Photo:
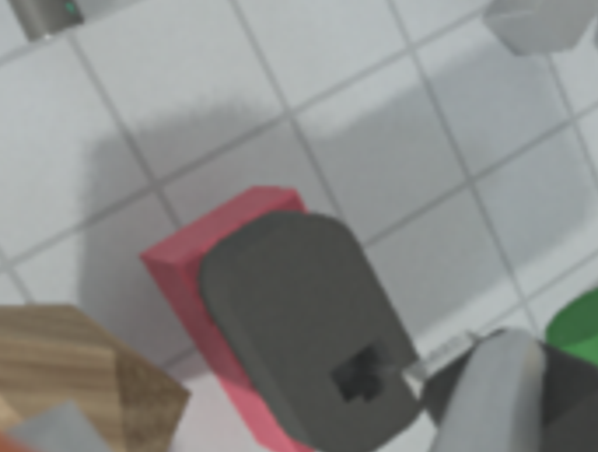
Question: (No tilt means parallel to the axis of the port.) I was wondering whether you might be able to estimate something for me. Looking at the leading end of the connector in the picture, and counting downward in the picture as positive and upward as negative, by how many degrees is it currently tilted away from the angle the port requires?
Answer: -5.2°

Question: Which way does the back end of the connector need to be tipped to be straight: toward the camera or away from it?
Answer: The back end needs to be tipped away from the camera.

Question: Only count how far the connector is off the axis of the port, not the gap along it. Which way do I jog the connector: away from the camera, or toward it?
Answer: away

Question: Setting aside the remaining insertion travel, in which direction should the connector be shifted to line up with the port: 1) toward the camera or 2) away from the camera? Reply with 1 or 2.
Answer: 2

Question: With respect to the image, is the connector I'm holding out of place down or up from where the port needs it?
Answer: up

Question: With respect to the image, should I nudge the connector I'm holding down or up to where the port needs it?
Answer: down
